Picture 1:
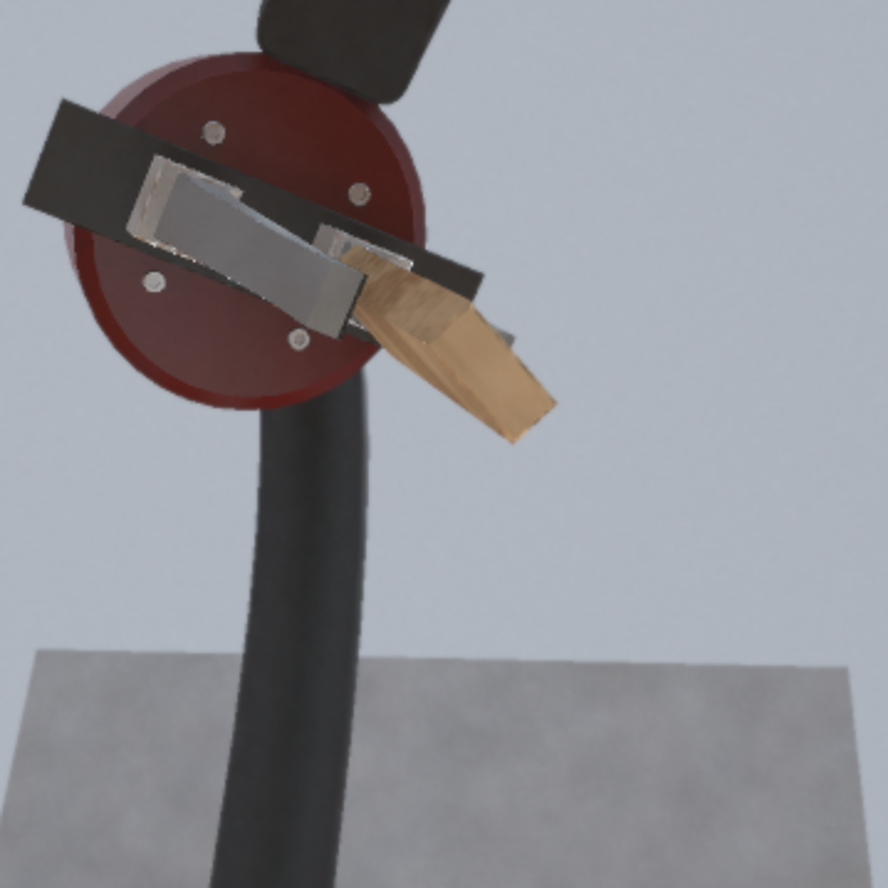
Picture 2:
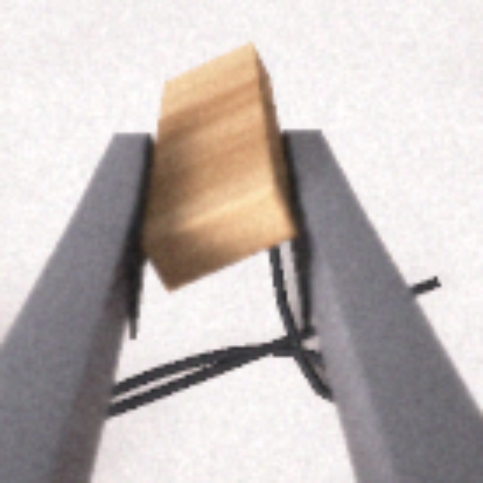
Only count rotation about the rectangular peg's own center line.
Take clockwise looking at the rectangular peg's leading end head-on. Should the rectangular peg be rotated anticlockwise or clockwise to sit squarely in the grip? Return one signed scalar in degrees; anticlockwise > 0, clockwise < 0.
25.3
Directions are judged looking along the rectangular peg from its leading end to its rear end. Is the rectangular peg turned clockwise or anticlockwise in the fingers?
Clockwise
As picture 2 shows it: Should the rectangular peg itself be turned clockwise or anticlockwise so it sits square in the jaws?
Clockwise
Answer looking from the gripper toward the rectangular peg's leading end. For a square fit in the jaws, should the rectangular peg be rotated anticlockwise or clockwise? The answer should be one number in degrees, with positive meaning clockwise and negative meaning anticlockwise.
25.3
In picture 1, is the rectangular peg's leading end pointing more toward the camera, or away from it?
Toward
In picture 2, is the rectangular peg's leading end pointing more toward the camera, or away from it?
Away
